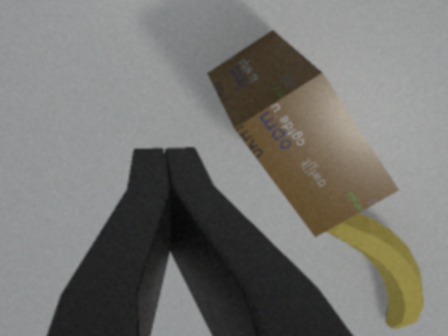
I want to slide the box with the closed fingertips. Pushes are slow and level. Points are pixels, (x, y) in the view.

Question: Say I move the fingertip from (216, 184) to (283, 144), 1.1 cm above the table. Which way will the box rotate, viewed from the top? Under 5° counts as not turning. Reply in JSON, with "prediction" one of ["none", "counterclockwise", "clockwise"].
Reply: {"prediction": "counterclockwise"}
